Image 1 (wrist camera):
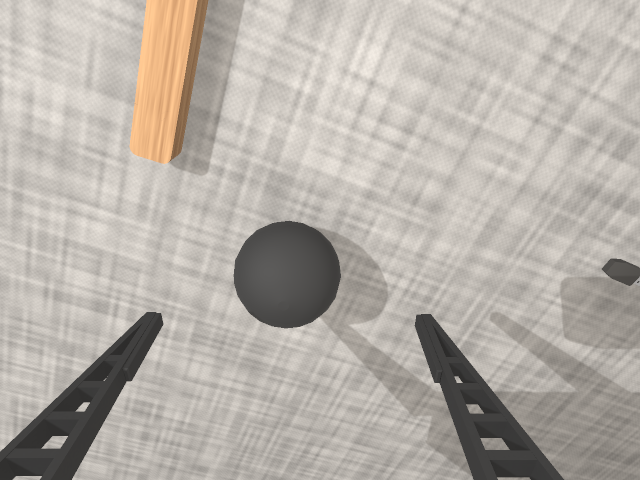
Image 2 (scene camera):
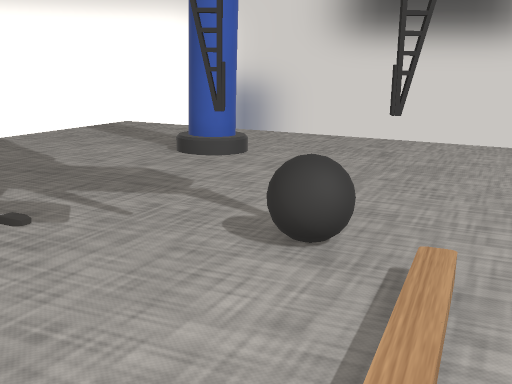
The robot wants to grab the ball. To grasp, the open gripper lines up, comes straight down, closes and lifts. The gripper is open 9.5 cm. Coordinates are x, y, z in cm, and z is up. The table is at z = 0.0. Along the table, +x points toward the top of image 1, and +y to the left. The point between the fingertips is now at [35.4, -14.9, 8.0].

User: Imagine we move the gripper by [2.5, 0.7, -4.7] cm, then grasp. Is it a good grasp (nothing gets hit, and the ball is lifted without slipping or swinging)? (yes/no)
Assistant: no

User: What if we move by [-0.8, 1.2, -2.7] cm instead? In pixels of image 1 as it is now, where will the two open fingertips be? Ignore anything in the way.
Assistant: [161, 295] and [373, 296]

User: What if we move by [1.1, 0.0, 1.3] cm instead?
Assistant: [142, 318] and [427, 320]

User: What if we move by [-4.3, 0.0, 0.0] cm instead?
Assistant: [181, 398] and [404, 399]

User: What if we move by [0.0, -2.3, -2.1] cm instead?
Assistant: [234, 286] and [457, 288]

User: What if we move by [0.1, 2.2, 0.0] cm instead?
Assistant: [103, 315] and [357, 317]

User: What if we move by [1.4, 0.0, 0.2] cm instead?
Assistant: [153, 290] and [421, 292]

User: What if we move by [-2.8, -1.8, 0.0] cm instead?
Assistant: [220, 373] and [451, 375]
